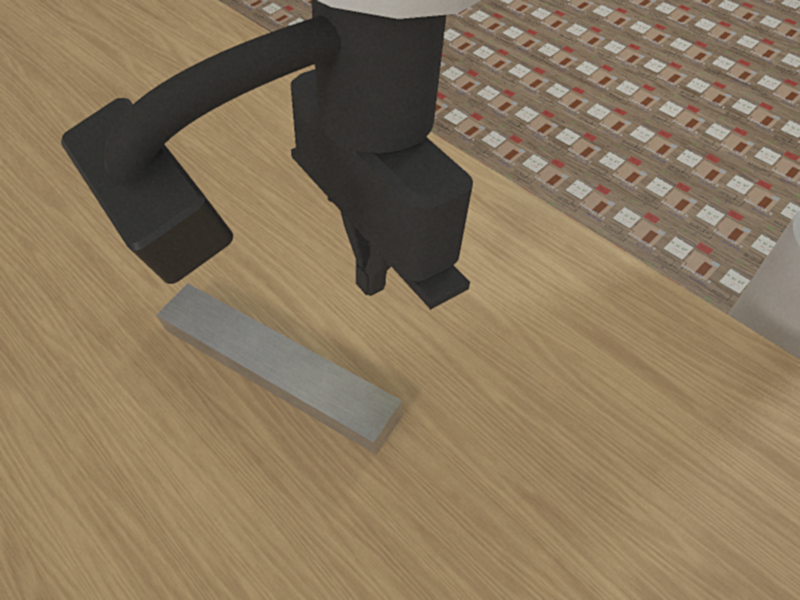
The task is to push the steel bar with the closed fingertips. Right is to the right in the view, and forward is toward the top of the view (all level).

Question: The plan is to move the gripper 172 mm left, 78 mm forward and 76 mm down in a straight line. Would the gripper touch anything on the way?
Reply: No.
